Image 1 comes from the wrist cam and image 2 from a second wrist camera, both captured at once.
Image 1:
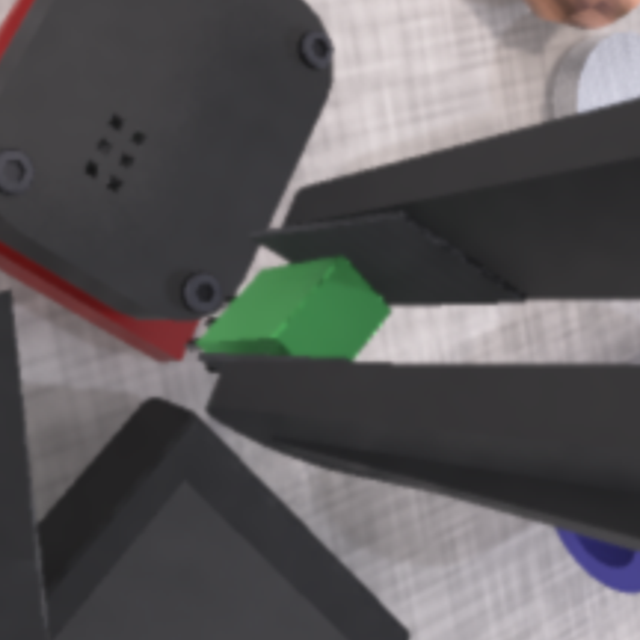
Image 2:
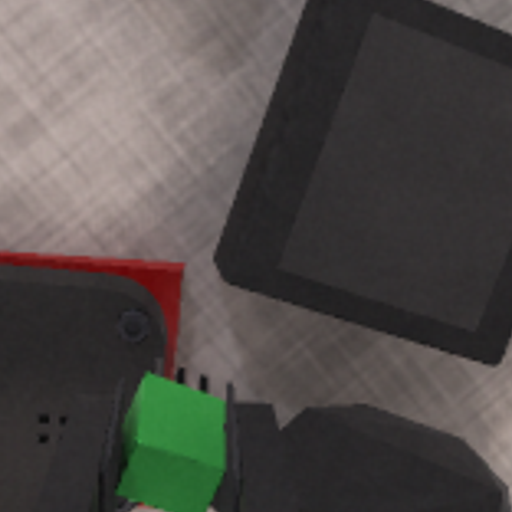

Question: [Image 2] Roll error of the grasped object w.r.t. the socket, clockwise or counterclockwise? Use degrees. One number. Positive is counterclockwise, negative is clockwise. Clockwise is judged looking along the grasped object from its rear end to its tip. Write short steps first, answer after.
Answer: Across its tip, its midline runs from (150, 370) to (202, 389)
Matched to the socket, that would run from (148, 378) to (204, 382)
So it's rolled about 17° clockwise
So: -17
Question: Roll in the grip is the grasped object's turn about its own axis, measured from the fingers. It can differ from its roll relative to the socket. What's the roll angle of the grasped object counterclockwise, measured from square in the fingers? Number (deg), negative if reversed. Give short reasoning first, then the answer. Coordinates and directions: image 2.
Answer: Across its tip, its midline runs from (150, 370) to (202, 389)
Square in the fingers, that would run from (148, 378) to (204, 381)
So it's rolled about 19° clockwise
So: -19
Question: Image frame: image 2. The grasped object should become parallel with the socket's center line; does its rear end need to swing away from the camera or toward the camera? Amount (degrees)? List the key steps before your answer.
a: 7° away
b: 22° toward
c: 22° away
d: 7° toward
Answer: Tip at (176, 380)
20 mm back along its center line: (171, 455)
If it were straight, that would be at (173, 438)
The difference has a component of 17.7 px away from the camera
At about 7.5 px/mm, that's 17.7 / 7.5 = 2.4 mm
Its rear end leans asin(2.4 / 20) = 7° that way, so its tip points toward the camera
So: d
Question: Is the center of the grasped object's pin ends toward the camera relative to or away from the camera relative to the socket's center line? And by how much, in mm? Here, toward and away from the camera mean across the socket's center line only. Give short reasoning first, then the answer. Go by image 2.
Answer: Image 2: tip at (176, 380), socket at (64, 431)
Image 1: tip at (218, 334), socket at (115, 153)
Let g be the gap along the axis, d the offset away from image 2's camera, and s the offset to the right in image 2
s ≈ 15.1 mm
In image 2 it looks -11.2 mm out along the axis: 0.42 g + 0.9 d - 0.1 s = -11.2
In image 1 it looks 6.0 mm out along the axis: 0.46 g - 0.54 d - 0.7 s = 6.0
Solving: g = 15.1 mm, d = -17.8 mm
So: toward, 17.8 mm
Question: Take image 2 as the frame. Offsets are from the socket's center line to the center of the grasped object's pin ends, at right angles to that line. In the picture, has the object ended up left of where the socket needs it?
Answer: No
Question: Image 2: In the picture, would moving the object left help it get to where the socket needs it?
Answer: Yes
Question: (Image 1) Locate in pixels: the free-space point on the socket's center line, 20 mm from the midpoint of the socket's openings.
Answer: (195, 132)
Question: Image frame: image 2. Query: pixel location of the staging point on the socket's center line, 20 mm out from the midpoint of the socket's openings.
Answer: (46, 489)
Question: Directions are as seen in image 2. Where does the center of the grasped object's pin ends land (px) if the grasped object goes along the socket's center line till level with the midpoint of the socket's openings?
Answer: (178, 346)
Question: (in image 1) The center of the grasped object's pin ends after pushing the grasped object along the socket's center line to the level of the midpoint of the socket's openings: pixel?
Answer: (156, 332)
